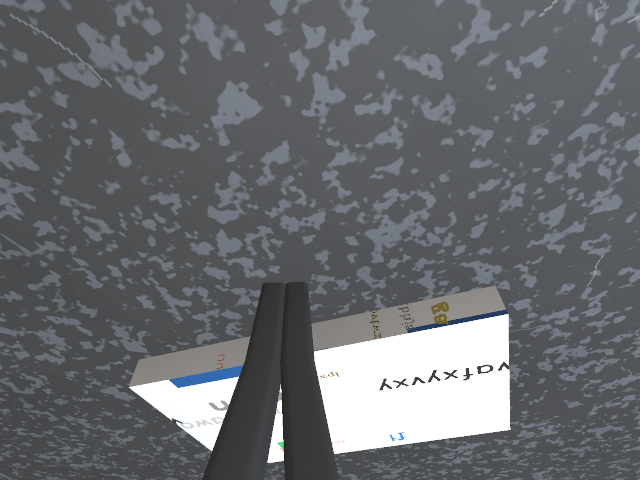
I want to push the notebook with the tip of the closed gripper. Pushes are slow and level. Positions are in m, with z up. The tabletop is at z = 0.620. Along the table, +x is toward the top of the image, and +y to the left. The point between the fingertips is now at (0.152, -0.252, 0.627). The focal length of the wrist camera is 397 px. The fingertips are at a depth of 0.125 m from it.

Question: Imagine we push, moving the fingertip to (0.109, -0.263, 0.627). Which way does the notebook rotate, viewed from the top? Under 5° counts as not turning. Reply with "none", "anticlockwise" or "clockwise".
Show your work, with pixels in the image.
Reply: The push goes from (286, 295) to (320, 367).
In the image, it goes mostly down.
The center of mass is at (335, 396).
The push's line passes through the center of mass.
Pushing down, through the center of mass, slides it with almost no turn.
Answer: none

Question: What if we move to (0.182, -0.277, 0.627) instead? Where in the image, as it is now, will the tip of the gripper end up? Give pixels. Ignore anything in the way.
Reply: (374, 222)

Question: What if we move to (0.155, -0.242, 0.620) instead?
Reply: (258, 274)

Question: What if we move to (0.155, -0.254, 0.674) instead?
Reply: (284, 450)

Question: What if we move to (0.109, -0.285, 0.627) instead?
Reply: (377, 368)
